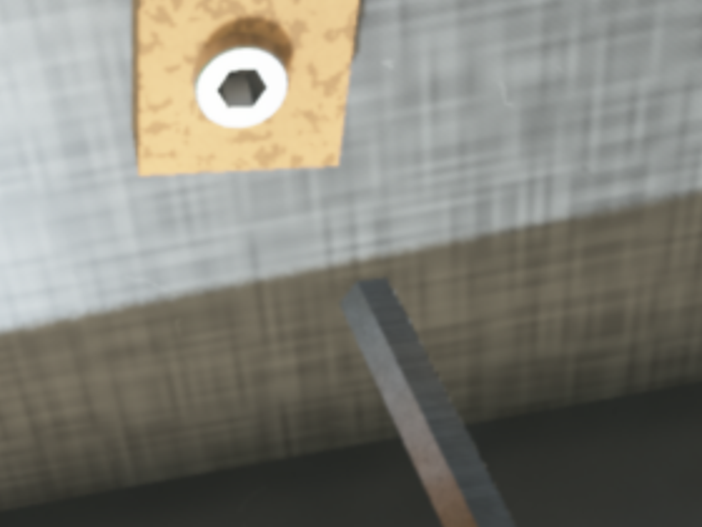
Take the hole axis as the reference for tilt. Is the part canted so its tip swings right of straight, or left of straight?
Left
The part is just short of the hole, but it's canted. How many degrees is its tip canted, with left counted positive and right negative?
+6.6°
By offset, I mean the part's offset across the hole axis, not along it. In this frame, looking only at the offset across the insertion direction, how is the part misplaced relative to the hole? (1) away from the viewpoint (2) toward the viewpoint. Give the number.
1
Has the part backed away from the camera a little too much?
Yes
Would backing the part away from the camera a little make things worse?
Yes
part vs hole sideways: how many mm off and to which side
7.4 mm, right
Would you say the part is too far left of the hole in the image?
No
